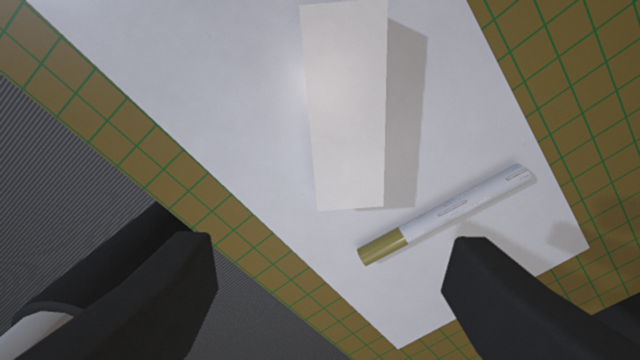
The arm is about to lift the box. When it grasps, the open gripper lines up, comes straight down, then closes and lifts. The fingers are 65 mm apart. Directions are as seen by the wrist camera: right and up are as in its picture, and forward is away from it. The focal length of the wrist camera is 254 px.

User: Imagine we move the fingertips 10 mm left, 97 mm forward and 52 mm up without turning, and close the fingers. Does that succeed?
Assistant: No.
